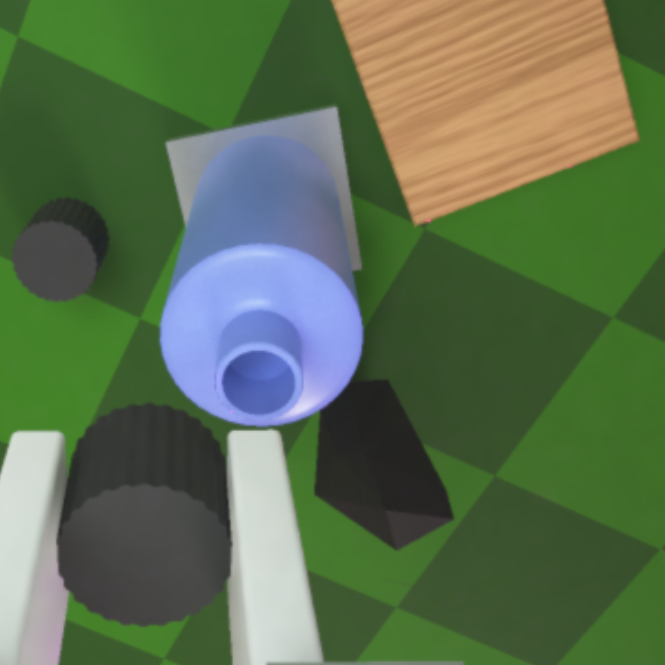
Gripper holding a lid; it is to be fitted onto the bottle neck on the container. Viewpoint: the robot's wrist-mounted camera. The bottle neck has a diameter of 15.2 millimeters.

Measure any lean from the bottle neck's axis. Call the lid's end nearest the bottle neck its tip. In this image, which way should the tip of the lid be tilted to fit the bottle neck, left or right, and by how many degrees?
Right, 6 degrees
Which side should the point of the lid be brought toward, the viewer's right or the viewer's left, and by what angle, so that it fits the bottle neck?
The viewer's right, 6°
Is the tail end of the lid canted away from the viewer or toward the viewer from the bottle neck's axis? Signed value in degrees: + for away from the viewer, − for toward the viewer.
-1
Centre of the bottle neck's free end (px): (258, 383)
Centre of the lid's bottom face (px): (148, 470)
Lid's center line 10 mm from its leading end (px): (146, 512)
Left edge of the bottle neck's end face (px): (214, 377)
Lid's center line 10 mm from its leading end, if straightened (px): (139, 512)
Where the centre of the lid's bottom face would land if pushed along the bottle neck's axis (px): (170, 372)
